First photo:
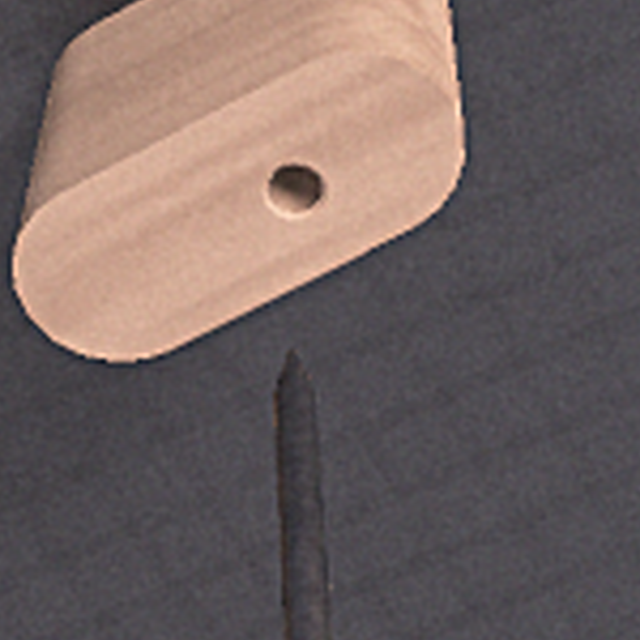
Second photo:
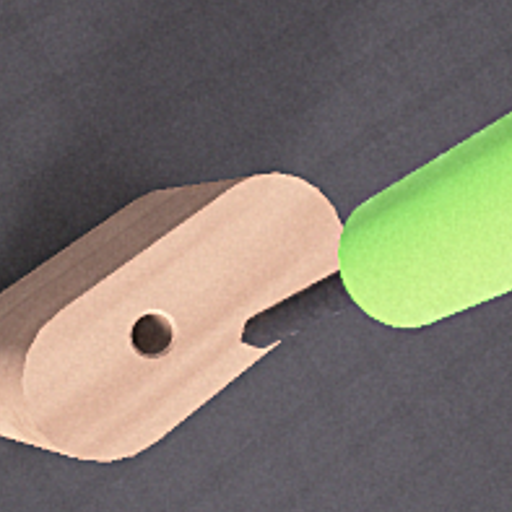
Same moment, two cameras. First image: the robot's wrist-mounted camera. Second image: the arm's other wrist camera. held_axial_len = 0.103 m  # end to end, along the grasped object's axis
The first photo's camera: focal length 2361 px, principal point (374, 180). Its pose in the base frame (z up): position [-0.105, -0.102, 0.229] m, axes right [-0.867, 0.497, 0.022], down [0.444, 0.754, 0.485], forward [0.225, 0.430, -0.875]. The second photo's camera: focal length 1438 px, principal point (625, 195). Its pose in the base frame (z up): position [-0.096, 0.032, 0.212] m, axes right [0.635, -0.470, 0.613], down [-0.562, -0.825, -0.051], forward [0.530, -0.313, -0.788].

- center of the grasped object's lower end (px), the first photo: (292, 350)
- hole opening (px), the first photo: (294, 191)
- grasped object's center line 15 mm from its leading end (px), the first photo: (299, 485)
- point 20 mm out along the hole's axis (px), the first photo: (292, 305)
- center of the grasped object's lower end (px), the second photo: (243, 340)
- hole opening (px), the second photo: (153, 333)
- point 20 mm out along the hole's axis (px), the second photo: (217, 338)
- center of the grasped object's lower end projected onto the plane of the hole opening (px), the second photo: (153, 333)
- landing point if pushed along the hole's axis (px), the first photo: (294, 191)
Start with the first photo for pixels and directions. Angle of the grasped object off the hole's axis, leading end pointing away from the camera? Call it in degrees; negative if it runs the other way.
-12
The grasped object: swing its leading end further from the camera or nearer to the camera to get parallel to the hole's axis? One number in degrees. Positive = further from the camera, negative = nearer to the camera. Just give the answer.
+12
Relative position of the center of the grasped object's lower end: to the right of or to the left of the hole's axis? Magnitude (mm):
0.0 mm
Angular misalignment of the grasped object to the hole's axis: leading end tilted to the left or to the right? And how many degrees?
left, 3°
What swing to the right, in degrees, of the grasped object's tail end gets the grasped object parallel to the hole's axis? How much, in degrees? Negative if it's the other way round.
-3
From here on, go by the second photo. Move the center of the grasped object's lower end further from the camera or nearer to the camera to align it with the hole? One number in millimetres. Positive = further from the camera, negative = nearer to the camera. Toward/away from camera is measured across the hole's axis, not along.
0.0
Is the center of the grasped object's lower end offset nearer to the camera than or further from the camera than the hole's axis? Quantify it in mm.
0.0 mm
